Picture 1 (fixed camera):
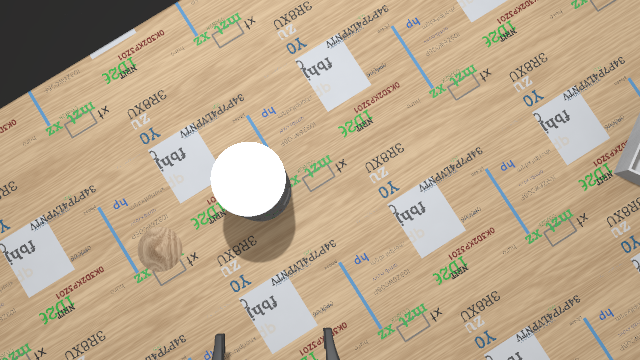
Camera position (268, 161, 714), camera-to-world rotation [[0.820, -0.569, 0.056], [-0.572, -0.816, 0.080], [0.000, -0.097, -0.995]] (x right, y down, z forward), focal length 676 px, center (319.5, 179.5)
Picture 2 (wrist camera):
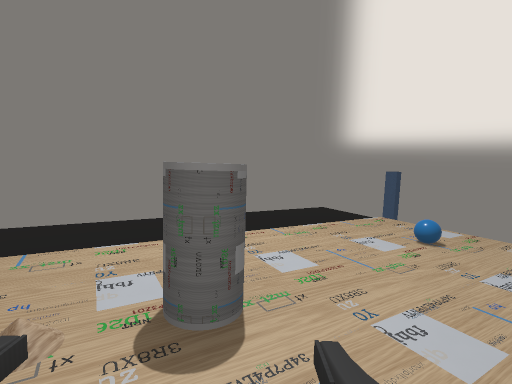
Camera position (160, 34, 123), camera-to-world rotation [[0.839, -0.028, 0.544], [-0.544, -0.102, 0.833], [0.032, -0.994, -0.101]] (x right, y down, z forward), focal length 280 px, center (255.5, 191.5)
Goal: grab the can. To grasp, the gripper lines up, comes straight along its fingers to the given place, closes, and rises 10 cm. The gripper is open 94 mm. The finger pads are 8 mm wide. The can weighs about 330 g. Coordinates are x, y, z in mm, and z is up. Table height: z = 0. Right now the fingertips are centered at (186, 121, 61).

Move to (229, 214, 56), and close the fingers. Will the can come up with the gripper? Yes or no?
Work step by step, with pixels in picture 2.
Open fingertips: (126, 256) and (262, 259)
Their height above the table: 56 mm
Way in: clear.
Between the pads: nothing. They close 5 mm short of it.
Answer: No

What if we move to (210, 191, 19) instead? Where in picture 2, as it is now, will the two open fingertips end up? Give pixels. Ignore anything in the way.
(99, 332) and (256, 335)

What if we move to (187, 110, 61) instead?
(28, 364) and (341, 369)
